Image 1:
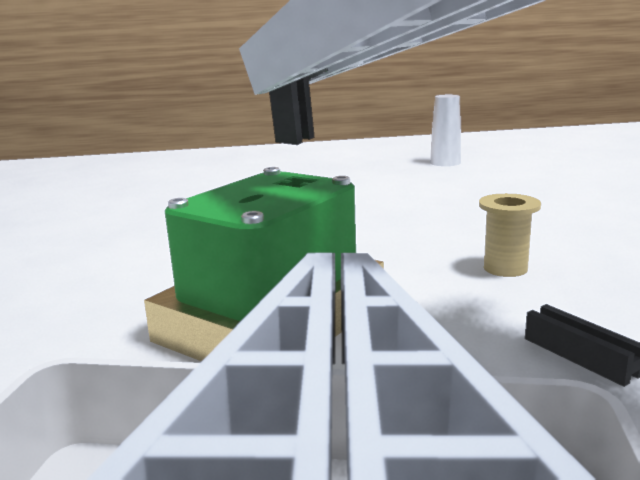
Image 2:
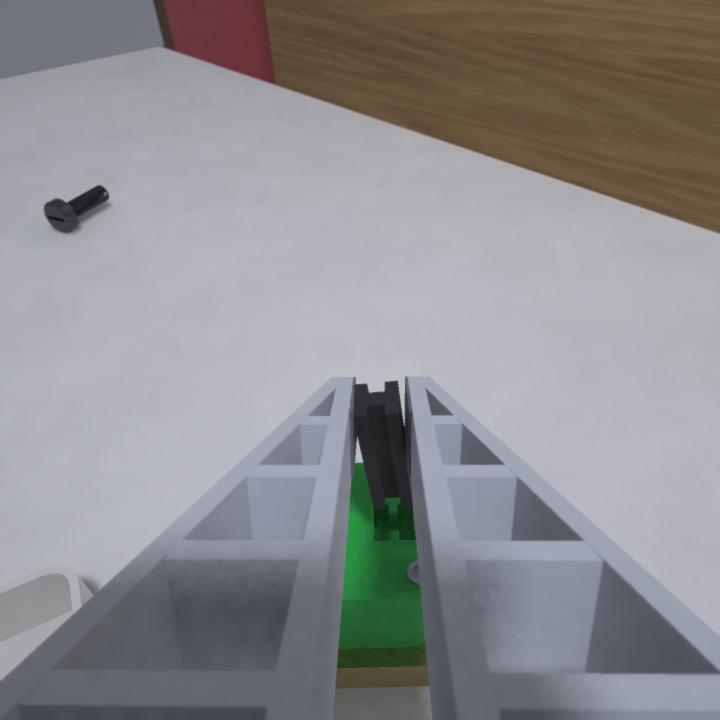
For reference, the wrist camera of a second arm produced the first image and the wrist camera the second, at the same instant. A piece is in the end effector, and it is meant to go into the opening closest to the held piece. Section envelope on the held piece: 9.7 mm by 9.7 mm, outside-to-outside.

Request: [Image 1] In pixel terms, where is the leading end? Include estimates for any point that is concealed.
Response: (295, 140)
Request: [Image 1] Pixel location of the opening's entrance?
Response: (295, 181)
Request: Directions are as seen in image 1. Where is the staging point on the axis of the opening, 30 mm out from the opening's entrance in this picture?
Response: (290, 95)
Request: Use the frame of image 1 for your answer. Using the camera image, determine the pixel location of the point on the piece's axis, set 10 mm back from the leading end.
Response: (291, 111)
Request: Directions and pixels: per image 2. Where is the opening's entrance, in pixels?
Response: (393, 521)
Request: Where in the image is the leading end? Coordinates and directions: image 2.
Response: (392, 491)
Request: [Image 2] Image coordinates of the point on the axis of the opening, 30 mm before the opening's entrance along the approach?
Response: (392, 450)
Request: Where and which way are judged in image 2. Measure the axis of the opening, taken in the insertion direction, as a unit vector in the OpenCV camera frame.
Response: [0.04, 0.75, 0.66]
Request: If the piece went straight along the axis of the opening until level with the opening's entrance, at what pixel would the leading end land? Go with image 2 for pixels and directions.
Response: (393, 523)
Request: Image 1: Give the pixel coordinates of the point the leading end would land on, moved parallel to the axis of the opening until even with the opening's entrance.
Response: (297, 181)
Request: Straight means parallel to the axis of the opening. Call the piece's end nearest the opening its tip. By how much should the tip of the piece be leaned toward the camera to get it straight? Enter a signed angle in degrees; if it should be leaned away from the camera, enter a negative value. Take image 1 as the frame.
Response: 5°
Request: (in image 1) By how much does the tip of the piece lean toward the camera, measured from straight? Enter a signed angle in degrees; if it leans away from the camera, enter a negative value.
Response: -5°
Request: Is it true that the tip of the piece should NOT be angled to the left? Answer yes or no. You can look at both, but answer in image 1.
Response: no
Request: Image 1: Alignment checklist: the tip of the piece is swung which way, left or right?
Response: right
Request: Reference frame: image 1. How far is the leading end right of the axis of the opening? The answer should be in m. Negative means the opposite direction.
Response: 0.0006
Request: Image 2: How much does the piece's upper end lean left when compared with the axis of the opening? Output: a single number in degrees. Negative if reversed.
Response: 6
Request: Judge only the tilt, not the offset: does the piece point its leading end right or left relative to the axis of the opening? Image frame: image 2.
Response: right
